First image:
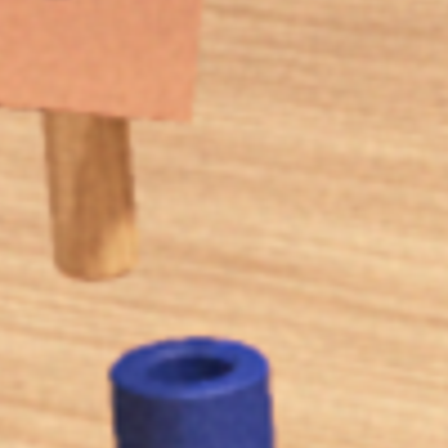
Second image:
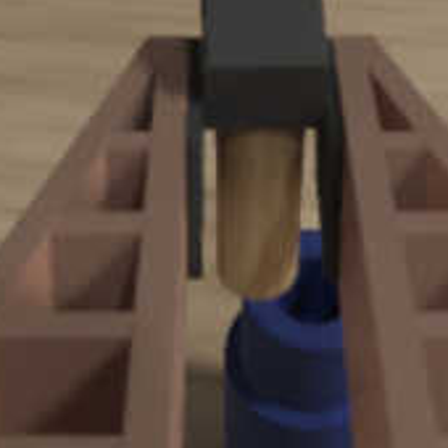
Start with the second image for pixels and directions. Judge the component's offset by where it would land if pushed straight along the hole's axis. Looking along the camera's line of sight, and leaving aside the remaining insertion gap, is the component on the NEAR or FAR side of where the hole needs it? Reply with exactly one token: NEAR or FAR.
NEAR

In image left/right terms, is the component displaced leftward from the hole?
Yes

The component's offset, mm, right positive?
-6.3 mm

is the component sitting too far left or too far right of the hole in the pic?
too far left
